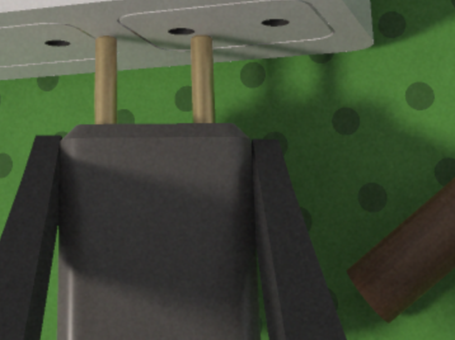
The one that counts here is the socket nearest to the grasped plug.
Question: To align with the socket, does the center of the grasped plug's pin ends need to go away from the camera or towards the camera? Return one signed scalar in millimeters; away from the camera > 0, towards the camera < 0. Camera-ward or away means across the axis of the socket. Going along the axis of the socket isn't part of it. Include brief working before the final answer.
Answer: Tip at [153, 37], socket at [227, 27]
Gap along the axis ≈ 0.4 mm
Pushed straight in, it lands at [153, 35]
Its miss has a component of 7.7 px away from the camera
Scale that way ≈ 1.34 px/mm
Offset = 7.7 / 1.34 = 5.7 mm
Answer: -5.7
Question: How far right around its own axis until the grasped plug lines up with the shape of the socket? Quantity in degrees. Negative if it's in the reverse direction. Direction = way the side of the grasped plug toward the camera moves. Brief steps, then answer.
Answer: Across its tip, its midline runs from [95, 37] to [211, 36]
Matched to the socket, that would run from [100, 42] to [208, 31]
So it's rolled about 21° right
Answer: -21
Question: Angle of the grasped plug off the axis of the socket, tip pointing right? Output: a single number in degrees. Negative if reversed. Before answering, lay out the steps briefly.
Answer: Tip at [153, 37]
50 mm back along its center line: [157, 307]
If it were straight, that would be at [153, 307]
The difference has a component of 4.6 px right
At about 5.52 px/mm, that's 4.6 / 5.52 = 0.8 mm
Its back end leans asin(0.8 / 50) = 1° that way, so its tip points left
Answer: -1
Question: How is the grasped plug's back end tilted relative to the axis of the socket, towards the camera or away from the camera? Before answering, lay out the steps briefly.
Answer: If it were straight, the grasped plug would be seen about 75° from end-on
It's seen about 77° from end-on
Its back end leans 77 - 75 = 2° away from the camera, so its tip points towards the camera
Answer: away
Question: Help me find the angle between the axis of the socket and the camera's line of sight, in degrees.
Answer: 75 degrees
